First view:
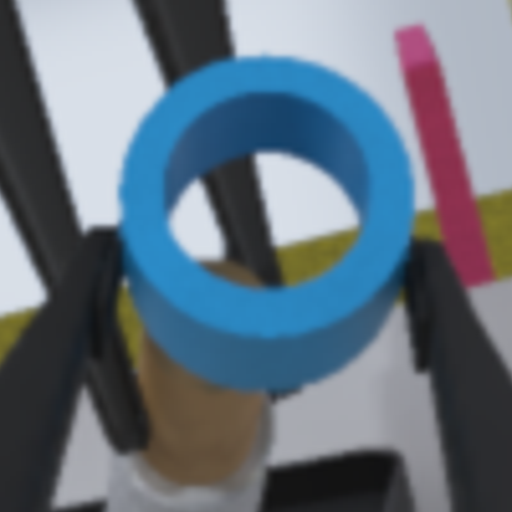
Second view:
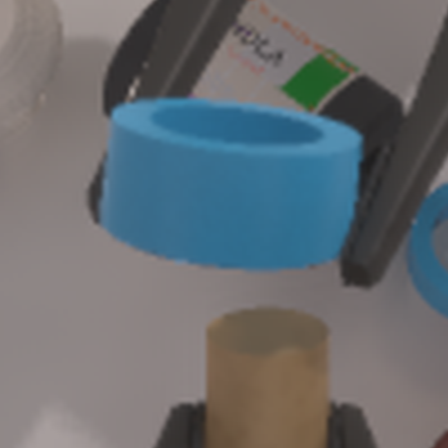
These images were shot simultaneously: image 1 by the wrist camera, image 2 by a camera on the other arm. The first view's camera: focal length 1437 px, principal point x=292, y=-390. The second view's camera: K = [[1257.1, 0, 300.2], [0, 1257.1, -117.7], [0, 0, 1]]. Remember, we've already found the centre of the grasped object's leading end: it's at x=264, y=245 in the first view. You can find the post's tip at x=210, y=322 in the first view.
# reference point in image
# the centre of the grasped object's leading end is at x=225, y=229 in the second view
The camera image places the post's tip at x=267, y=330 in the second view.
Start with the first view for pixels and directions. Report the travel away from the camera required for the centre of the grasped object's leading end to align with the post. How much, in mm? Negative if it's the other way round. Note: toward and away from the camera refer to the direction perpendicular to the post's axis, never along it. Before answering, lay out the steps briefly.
The first view: leading end at x=264, y=245, post at x=210, y=322
The second view: leading end at x=225, y=229, post at x=267, y=330
Let g be the gap along the axis, d the offset away from the first view's camera, and s the offset to the right in the first view
s ≈ 4.3 mm
In the first view it looks 7.9 mm out along the axis: 0.47 g + 0.88 d - 0.02 s = 7.9
In the second view it looks 11.1 mm out along the axis: 0.93 g - 0.32 d + 0.18 s = 11.1
Solving: g = 12.0 mm, d = 2.7 mm
So: -2.7

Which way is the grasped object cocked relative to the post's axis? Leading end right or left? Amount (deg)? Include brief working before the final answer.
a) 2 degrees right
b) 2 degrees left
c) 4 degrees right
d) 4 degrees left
Leading end at x=264, y=245
10 mm back along its center line: x=266, y=196
If it were straight, that would be at x=274, y=191
The difference has a component of 7.0 px left
At about 9.98 px/mm, that's 7.0 / 9.98 = 0.7 mm
Its back end leans asin(0.7 / 10) = 4° that way, so its leading end points right
So: c

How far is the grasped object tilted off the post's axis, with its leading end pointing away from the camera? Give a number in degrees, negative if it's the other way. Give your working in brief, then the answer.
If it were straight, the grasped object would be seen about 31° from end-on
It's seen about 26° from end-on
Its back end leans 31 - 26 = 5° closer to the camera, so its leading end points farther from the camera
So: 5

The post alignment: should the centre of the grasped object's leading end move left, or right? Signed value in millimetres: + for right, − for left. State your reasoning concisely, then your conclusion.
Leading end at x=264, y=245, post at x=210, y=322
Gap along the axis ≈ 12.0 mm
Pushed straight on, it lands at x=253, y=305
Its miss has a component of 39.3 px right
Scale that way ≈ 9.2 px/mm
Offset = 39.3 / 9.2 = 4.3 mm
So: -4.3
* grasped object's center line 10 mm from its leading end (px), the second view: x=235, y=144
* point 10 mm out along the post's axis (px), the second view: x=268, y=246
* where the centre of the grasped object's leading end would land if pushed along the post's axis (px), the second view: x=224, y=331

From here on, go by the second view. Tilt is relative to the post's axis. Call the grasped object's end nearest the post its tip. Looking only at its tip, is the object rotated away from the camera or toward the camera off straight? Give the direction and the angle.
Toward the camera, 2°

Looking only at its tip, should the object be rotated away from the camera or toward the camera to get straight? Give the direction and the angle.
Away from the camera, 2°
